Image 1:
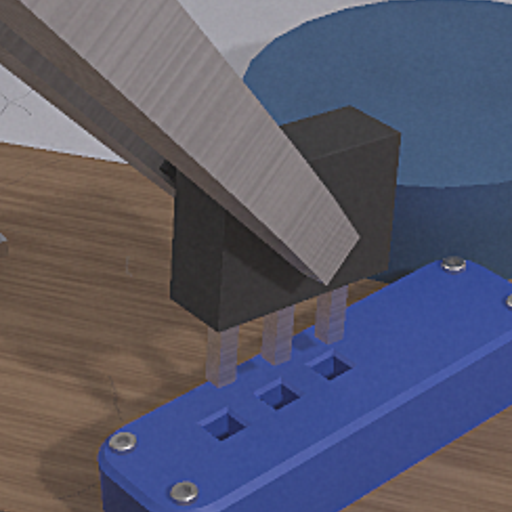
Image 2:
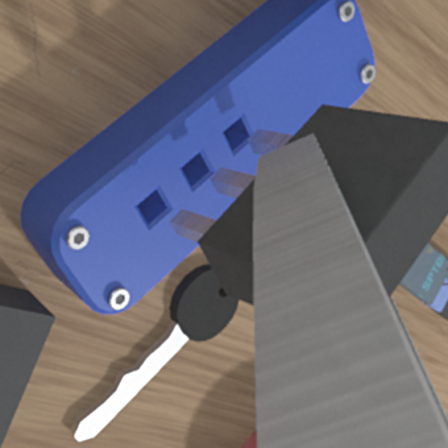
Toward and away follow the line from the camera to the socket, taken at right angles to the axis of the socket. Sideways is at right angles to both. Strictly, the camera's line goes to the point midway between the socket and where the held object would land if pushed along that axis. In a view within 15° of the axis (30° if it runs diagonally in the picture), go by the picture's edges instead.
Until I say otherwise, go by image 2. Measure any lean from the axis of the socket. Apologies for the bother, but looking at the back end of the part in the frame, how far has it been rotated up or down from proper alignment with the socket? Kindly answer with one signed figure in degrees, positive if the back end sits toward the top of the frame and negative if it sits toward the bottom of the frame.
+6°
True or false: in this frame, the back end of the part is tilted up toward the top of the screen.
True
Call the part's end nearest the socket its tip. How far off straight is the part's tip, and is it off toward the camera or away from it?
4°, toward the camera
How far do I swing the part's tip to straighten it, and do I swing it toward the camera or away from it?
4°, away from the camera
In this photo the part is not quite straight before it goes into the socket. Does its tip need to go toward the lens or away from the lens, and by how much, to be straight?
Away from the lens, 4°
